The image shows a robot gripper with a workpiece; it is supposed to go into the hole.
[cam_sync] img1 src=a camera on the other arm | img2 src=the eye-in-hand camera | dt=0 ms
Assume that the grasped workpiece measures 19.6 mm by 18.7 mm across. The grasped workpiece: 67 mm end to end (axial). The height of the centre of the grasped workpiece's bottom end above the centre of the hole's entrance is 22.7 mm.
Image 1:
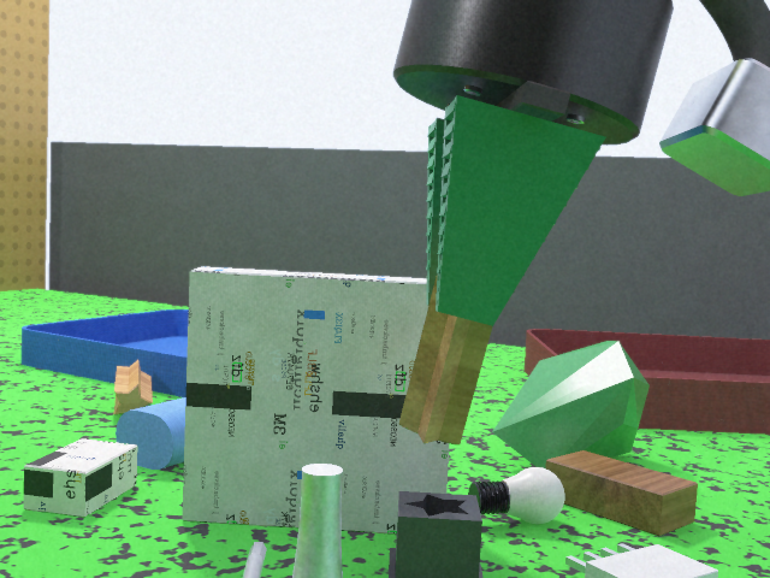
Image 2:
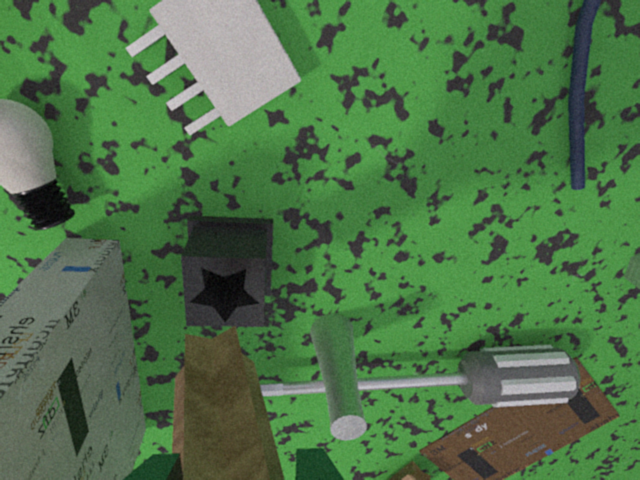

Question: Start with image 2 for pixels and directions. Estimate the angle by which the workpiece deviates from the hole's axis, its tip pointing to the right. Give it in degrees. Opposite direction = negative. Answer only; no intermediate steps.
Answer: -9

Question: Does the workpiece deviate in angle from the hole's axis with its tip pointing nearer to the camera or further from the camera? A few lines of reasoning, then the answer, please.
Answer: If it were straight, the workpiece would be seen about 43° from end-on
It's seen about 32° from end-on
Its back end leans 43 - 32 = 11° nearer to the camera, so its tip points further from the camera
Answer: Further

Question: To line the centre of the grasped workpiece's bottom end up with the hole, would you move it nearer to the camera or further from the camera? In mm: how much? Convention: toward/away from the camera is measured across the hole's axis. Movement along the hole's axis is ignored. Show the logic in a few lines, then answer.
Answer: Image 2: tip at (214, 357), hole at (224, 293)
Image 1: tip at (430, 432), hole at (438, 505)
Let g be the gap along the axis, d the offset away from image 2's camera, and s the offset to the right in image 2
s ≈ 0.6 mm
In image 2 it looks 16.1 mm out along the axis: 0.58 g + 0.82 d = 16.1
In image 1 it looks 21.5 mm out along the axis: 0.95 g + 0.04 d - 0.32 s = 21.5
Solving: g = 22.7 mm, d = 3.6 mm
Answer: 3.6 mm nearer

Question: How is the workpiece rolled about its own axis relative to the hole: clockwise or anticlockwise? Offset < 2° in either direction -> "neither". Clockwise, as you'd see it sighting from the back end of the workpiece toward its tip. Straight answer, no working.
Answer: Anticlockwise
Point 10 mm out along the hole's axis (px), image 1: (440, 473)
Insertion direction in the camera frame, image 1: [-0.05, 0.99, 0.10]
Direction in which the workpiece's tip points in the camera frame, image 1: [-0.22, 0.93, 0.29]
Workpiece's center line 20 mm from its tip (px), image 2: (219, 409)
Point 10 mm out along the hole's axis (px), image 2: (220, 314)
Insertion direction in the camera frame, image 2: [-0.09, -0.46, 0.89]
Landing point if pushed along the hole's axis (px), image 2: (224, 303)
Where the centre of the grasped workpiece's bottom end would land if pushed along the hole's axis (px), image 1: (426, 504)

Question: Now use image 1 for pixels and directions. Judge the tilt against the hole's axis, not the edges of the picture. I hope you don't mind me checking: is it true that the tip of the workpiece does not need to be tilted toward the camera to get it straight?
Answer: No
